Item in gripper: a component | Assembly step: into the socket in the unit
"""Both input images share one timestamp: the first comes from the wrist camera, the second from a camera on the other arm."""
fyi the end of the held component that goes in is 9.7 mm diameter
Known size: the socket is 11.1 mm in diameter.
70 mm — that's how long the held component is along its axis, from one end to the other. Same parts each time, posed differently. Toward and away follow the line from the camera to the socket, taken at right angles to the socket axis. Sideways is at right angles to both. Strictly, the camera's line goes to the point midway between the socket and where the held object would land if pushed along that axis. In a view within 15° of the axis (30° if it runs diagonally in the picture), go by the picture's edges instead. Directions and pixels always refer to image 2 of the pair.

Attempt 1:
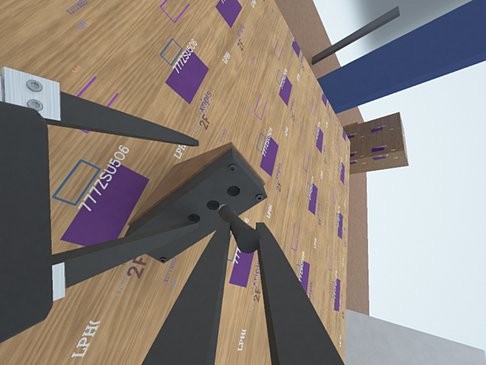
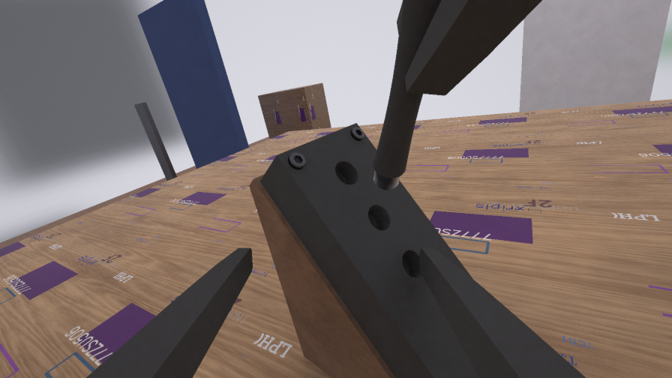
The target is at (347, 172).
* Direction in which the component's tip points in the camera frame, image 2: [-0.01, 0.60, 0.80]

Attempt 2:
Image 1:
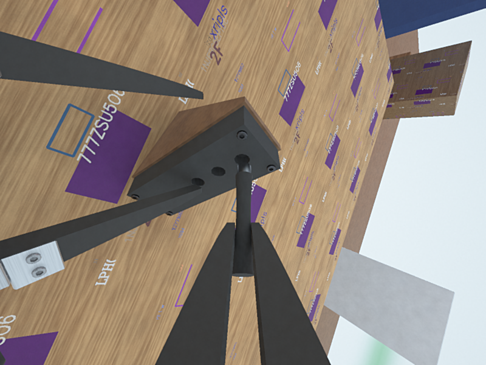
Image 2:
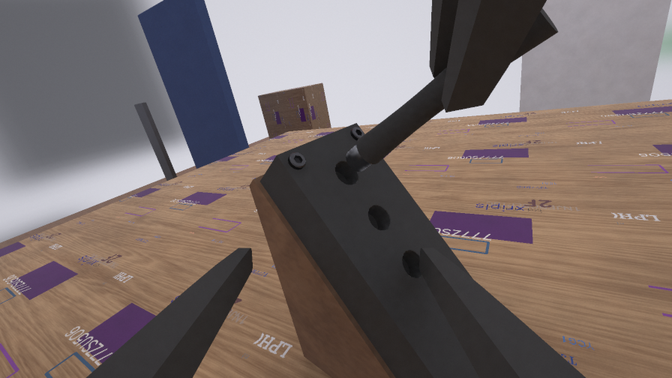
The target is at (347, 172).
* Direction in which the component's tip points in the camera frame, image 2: [-0.55, 0.41, 0.73]

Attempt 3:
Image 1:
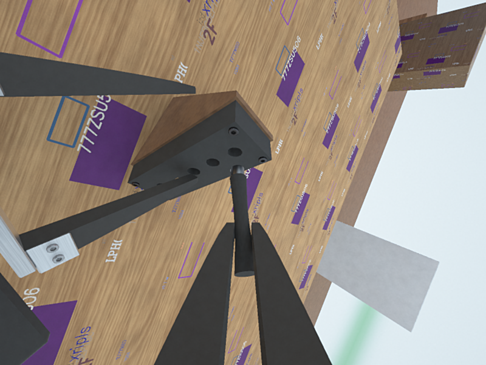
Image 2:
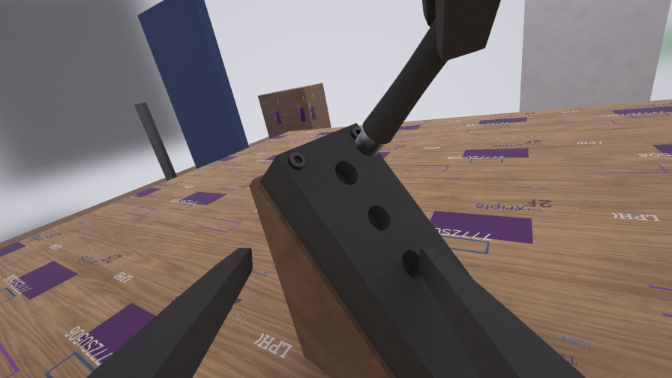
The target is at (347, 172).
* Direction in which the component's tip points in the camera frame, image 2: [-0.37, 0.52, 0.77]
